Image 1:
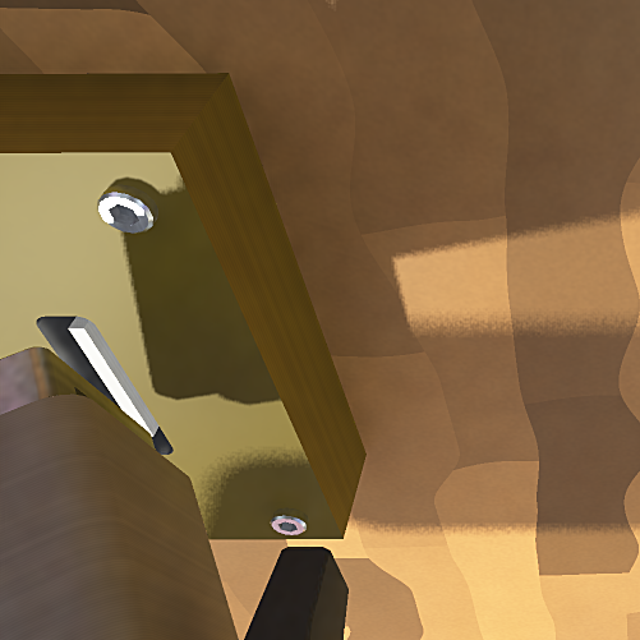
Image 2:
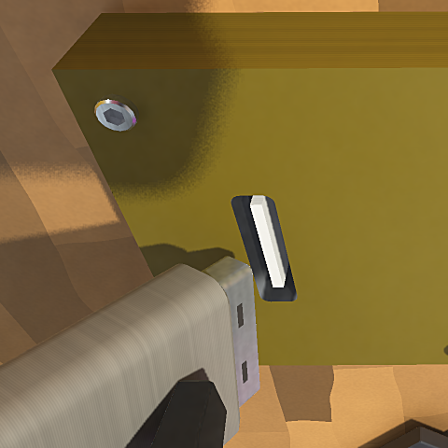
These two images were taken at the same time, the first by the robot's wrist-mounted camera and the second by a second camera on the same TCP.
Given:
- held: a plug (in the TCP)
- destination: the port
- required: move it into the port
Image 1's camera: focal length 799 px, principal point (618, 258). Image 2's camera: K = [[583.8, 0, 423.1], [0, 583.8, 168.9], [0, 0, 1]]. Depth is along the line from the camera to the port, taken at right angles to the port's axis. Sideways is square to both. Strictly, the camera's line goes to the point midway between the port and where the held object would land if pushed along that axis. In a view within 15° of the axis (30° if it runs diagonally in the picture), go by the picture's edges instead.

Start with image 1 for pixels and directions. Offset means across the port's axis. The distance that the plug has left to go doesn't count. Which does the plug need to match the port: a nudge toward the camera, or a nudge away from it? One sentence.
It needs a nudge away from the camera.

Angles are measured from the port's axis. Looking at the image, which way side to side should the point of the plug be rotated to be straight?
Right
